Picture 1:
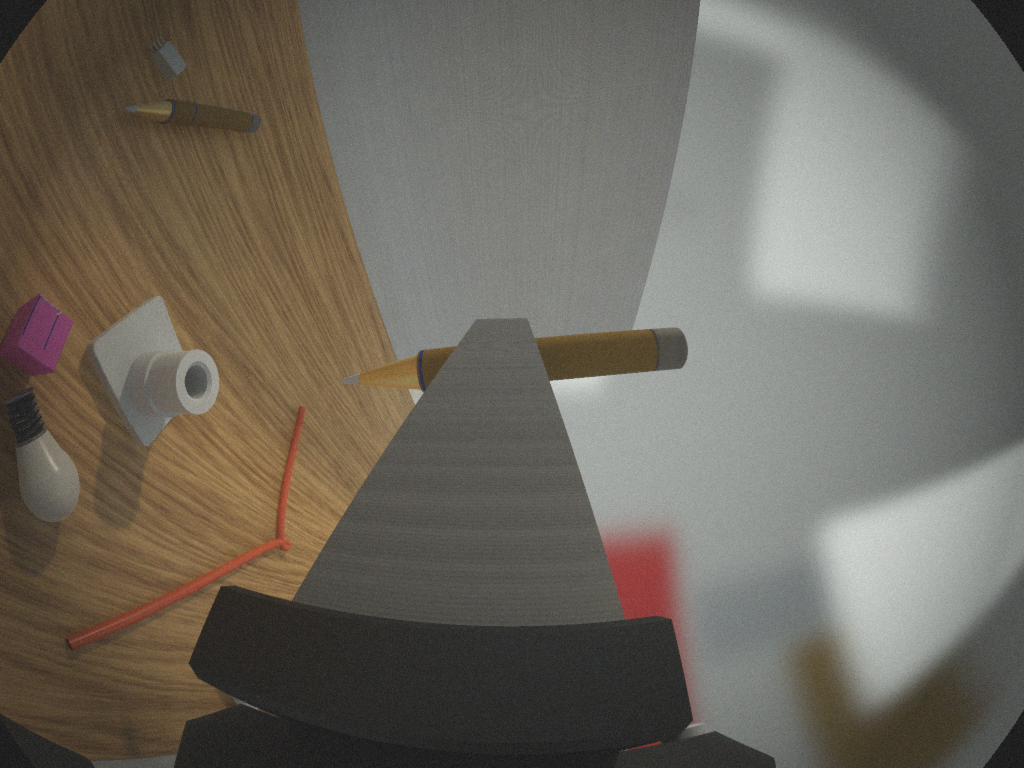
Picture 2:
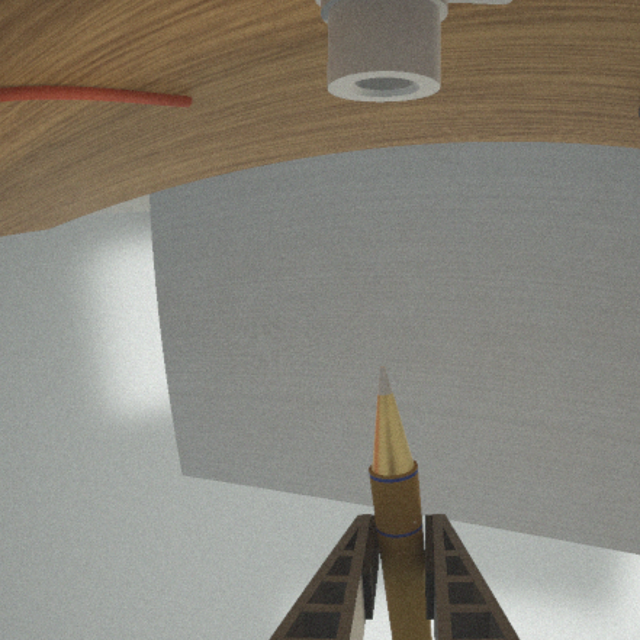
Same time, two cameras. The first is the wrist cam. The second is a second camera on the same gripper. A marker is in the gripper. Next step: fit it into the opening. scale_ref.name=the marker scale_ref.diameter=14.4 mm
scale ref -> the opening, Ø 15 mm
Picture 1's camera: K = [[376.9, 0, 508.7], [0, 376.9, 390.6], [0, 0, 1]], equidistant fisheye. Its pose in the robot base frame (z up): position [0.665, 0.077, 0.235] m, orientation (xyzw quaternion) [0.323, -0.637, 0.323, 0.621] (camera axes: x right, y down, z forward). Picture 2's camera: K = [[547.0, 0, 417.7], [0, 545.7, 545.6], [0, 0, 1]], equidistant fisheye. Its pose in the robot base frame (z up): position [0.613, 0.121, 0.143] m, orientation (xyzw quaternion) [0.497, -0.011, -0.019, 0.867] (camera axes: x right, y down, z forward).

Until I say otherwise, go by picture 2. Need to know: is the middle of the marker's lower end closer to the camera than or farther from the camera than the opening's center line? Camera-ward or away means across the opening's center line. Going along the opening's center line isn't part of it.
closer
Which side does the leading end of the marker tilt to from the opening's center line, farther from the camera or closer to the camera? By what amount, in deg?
2° closer
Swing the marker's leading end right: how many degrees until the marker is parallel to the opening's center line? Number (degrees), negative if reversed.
5
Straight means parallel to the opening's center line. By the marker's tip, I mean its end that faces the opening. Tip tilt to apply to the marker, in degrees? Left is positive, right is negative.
-5°
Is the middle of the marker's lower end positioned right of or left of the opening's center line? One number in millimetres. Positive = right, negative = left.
-1.0
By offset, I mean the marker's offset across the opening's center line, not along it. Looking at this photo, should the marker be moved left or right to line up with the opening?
It should be moved right.
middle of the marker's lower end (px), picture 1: (342, 381)
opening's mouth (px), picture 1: (198, 381)
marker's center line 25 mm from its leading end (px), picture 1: (408, 373)
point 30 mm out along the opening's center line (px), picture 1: (244, 380)
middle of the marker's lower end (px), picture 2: (382, 366)
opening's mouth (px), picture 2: (383, 87)
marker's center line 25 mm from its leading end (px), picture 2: (391, 450)
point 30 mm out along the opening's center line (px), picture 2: (384, 192)
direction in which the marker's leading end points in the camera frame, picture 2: [-0.08, -0.84, -0.54]
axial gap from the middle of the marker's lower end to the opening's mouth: 77.8 mm
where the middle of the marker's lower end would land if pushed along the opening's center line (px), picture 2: (379, 86)
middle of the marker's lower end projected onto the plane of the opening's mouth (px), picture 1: (198, 385)
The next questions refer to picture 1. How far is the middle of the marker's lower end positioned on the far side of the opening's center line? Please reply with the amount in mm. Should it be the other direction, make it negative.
-0.4
